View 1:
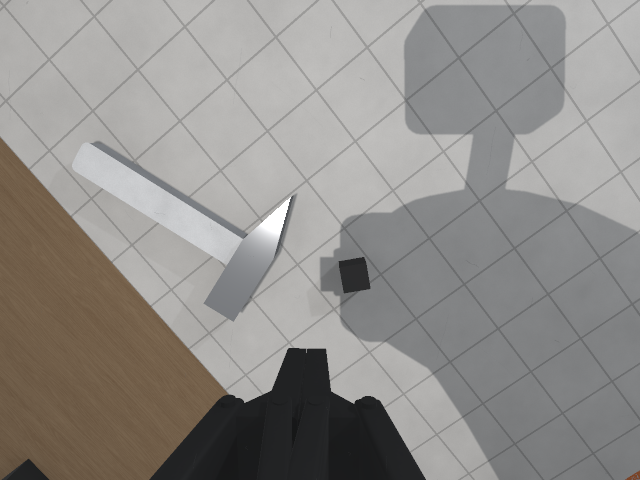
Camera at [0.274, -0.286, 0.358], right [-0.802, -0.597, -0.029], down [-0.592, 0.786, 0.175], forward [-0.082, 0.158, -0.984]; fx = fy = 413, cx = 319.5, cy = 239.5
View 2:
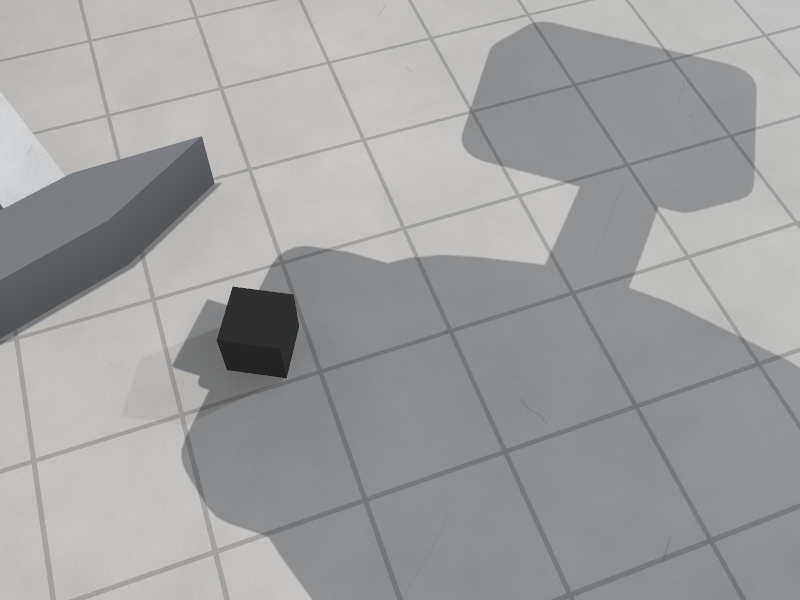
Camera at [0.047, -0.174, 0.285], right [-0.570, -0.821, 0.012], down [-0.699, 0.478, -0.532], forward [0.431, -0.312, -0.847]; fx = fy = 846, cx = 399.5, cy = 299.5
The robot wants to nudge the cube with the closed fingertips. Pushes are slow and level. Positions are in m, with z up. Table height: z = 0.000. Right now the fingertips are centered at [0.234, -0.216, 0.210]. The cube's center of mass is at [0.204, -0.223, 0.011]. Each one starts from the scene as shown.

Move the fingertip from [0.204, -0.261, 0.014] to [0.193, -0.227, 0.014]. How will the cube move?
It slides, and turns clockwise by about 45° (seen from above).

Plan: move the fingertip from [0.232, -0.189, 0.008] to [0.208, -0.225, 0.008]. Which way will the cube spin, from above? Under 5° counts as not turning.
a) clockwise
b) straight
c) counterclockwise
a

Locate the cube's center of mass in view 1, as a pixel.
[354, 274]
